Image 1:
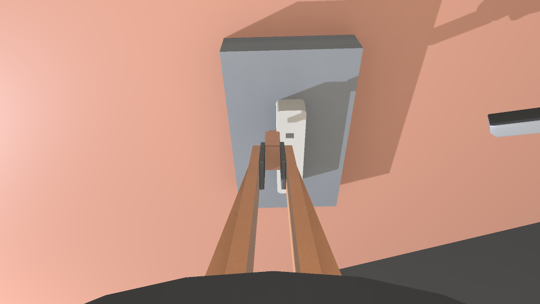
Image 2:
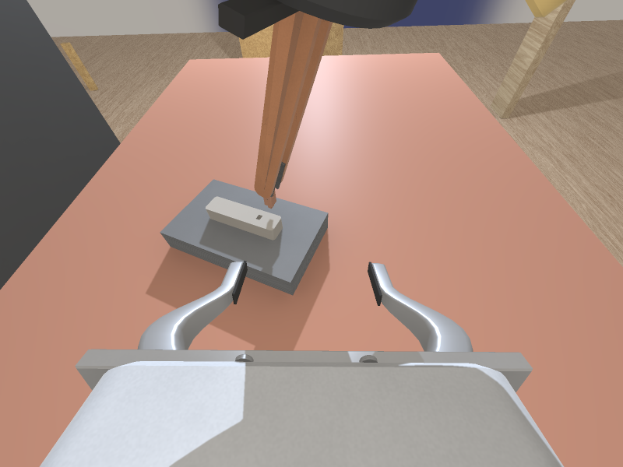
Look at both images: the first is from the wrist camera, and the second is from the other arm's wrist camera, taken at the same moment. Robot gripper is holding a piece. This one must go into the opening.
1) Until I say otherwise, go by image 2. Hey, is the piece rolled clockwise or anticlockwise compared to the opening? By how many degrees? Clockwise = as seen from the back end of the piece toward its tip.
Hard to tell from this view: somewhere between 21° clockwise and 16° anticlockwise. A closer look or another angle would help.
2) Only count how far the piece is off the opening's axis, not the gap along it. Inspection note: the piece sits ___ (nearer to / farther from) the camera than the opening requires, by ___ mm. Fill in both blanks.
Farther from, 4.2 mm
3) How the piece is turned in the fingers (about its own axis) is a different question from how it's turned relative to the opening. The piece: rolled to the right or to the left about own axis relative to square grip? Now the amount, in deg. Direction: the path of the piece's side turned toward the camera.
Can't tell exactly from this view: somewhere between 19° left and 17° right. A closer look or another angle would help.
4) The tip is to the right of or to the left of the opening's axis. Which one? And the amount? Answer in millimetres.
Right, 12.1 mm
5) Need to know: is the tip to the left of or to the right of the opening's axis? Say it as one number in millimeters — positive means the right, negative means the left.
12.1
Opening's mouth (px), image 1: (289, 135)
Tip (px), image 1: (272, 132)
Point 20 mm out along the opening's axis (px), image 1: (292, 156)
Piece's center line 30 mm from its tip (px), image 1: (272, 165)
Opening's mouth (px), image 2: (259, 217)
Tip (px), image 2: (271, 206)
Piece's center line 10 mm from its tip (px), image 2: (269, 198)
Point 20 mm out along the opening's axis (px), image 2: (254, 200)
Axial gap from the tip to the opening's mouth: 5.4 mm
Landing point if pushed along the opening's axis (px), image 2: (272, 211)
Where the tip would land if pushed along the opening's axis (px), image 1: (272, 127)
